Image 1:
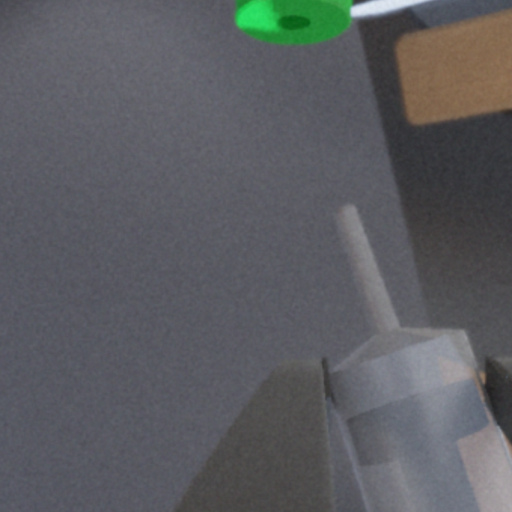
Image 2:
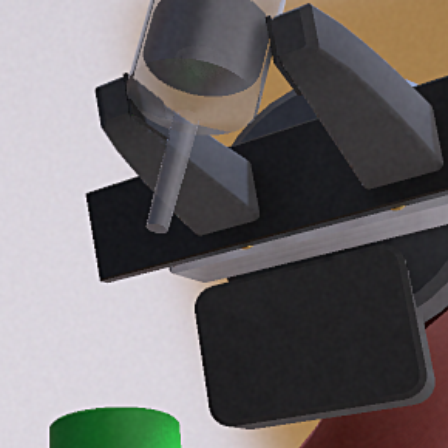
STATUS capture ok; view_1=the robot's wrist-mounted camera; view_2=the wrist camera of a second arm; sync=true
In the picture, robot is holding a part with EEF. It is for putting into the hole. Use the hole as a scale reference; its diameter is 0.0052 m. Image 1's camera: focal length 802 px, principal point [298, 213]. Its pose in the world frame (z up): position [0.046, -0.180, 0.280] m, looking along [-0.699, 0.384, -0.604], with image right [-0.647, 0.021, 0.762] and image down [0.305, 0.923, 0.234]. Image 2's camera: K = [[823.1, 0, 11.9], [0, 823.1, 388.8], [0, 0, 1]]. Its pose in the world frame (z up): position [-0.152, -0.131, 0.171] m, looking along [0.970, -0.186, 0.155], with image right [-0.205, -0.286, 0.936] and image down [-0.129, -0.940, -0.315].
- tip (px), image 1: [343, 208]
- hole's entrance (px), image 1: [293, 22]
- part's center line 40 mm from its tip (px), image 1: [441, 493]
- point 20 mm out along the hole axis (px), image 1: [294, 150]
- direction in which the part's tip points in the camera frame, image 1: [-0.31, -0.93, 0.21]
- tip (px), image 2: [156, 228]
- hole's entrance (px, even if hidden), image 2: [113, 424]
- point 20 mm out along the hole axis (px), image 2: [108, 290]
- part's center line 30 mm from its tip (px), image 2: [205, 47]
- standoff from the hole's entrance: 29.2 mm
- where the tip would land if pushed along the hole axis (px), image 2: [169, 421]
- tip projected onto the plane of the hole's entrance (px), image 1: [340, 14]
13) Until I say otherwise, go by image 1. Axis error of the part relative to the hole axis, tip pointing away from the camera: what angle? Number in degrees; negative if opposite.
1
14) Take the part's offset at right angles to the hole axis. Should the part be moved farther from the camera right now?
Yes
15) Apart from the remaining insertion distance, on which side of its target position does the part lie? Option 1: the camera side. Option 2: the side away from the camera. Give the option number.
1
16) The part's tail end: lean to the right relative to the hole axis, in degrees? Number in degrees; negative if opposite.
18
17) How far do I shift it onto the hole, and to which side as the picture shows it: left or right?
7.0 mm to the left
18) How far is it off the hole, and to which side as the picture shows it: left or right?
7.0 mm to the right
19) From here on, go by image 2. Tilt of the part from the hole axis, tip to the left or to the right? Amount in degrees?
left, 17°
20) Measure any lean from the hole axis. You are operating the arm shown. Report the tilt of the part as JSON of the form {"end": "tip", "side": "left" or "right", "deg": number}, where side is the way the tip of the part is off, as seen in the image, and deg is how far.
{"end": "tip", "side": "left", "deg": 17}
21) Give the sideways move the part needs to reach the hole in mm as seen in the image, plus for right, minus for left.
-7.4 mm
